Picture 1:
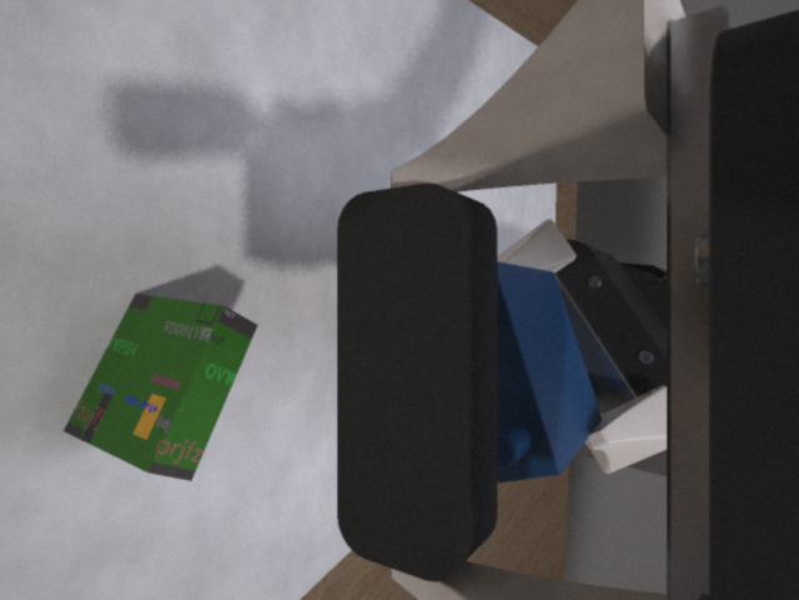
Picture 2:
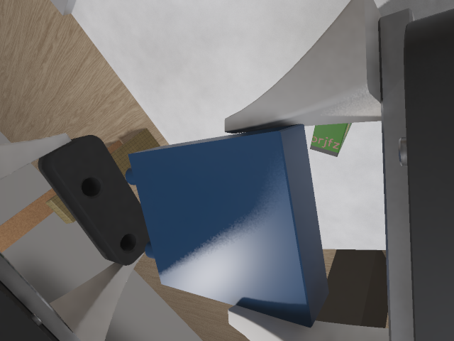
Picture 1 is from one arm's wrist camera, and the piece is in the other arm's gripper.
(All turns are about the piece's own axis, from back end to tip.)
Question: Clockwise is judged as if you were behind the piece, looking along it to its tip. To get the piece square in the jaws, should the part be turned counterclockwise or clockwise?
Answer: clockwise
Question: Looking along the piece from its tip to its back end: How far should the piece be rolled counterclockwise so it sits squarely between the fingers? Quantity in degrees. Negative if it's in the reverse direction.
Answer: 15
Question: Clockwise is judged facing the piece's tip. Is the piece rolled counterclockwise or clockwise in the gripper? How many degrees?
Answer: 15° clockwise
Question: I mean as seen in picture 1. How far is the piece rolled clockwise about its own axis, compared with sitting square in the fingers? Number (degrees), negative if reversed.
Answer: 15
